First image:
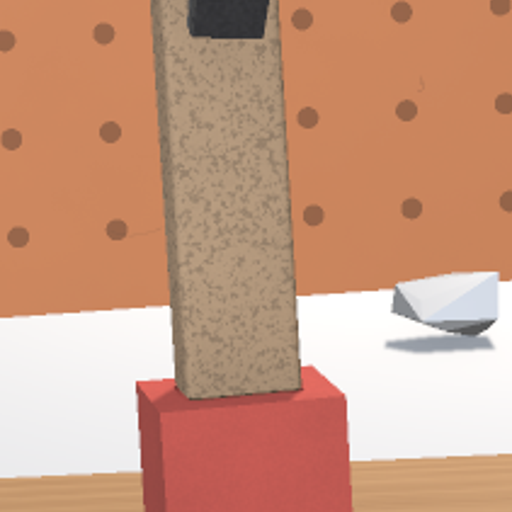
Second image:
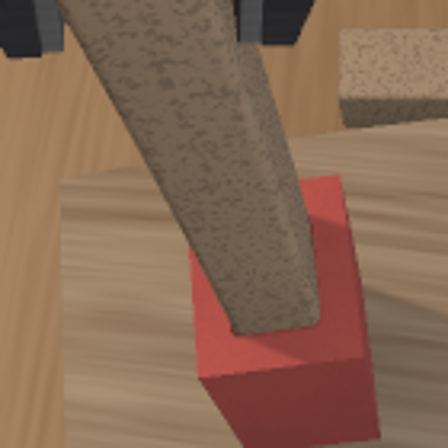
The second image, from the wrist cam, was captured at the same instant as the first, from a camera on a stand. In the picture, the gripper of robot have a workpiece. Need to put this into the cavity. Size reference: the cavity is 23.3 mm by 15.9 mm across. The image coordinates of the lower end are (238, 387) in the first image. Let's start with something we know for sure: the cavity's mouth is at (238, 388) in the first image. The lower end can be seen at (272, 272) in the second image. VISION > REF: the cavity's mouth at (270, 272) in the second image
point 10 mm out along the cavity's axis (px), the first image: (235, 337)
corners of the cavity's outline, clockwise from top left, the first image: (171, 385), (288, 374), (306, 391), (186, 402)
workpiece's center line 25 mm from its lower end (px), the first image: (230, 260)
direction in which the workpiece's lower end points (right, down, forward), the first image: [0.07, 0.99, 0.11]
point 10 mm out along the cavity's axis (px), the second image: (260, 246)
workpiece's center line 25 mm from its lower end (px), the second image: (244, 202)
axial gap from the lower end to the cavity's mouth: 0.2 mm
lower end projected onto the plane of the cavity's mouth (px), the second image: (272, 272)
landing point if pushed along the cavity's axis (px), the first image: (238, 388)
